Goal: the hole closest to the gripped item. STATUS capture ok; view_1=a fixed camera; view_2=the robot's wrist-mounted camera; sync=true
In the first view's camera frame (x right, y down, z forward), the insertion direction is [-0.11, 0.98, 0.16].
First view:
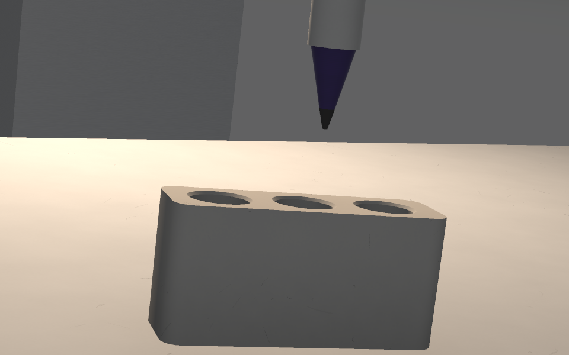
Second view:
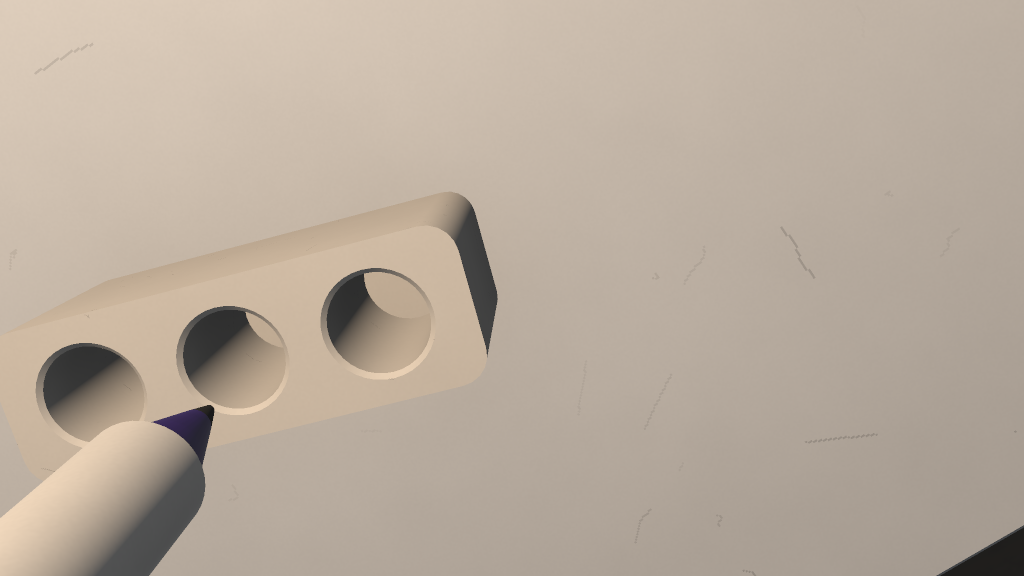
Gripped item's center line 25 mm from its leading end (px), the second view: (154, 467)
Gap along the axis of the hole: 27.4 mm
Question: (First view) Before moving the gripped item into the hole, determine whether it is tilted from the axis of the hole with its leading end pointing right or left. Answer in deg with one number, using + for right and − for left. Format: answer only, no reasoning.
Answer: +0.7
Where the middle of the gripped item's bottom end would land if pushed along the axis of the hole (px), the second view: (253, 363)
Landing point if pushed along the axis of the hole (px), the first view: (315, 203)
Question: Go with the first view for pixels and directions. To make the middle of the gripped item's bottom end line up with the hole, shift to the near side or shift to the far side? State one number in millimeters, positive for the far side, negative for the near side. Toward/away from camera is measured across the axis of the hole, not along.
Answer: +0.1
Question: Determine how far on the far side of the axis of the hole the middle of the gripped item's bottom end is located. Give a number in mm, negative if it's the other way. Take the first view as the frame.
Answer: -0.1
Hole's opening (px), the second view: (232, 361)
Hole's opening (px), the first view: (304, 202)
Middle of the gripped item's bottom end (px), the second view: (209, 409)
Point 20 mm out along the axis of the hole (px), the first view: (310, 147)
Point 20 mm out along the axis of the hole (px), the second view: (200, 393)
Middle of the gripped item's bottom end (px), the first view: (324, 128)
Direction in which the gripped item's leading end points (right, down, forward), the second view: [0.04, -0.24, 0.97]
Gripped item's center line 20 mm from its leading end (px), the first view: (330, 73)
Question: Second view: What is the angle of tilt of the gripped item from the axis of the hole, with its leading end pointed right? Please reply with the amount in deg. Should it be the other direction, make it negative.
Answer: +0.7
